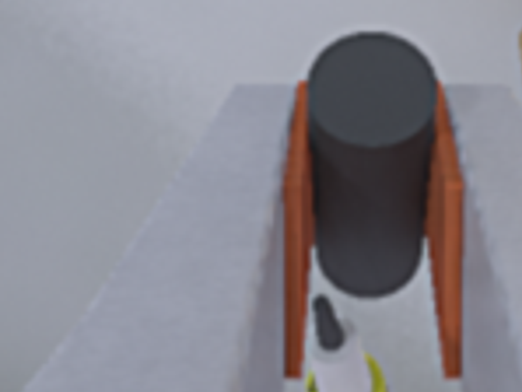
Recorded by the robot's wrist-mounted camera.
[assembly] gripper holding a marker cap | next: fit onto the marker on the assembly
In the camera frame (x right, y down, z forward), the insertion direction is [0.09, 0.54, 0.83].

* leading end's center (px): [369, 249]
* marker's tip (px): [320, 303]
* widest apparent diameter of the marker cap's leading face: 109 px
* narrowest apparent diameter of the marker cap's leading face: 100 px
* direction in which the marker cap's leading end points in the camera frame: [0.00, 0.54, 0.84]
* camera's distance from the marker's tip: 15.9 cm
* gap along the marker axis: 11.7 mm
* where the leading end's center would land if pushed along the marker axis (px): [378, 296]
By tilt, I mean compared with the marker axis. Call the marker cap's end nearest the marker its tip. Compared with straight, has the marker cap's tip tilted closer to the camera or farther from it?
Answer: Farther from the camera.
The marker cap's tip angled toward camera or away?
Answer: away
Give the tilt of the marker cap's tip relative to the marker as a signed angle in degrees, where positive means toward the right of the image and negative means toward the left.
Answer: -5°
